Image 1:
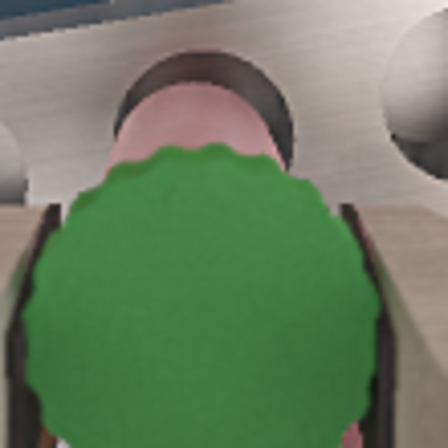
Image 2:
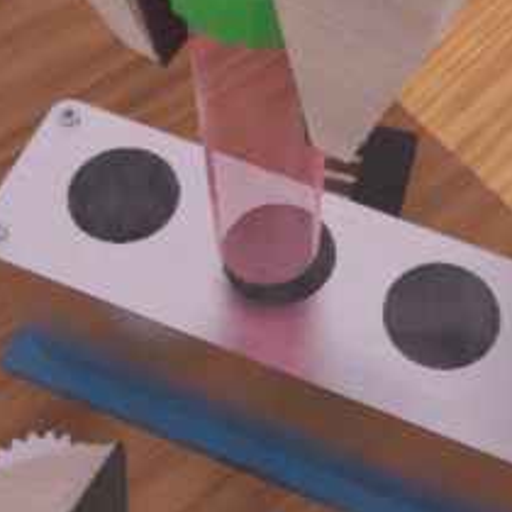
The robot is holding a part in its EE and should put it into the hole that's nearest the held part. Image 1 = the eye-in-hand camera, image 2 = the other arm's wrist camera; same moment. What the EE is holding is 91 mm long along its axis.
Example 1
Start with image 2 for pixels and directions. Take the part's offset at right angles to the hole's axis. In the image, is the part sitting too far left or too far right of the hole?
Left

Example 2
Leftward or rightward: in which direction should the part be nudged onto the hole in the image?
Rightward

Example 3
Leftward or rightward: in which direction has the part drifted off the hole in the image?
Leftward
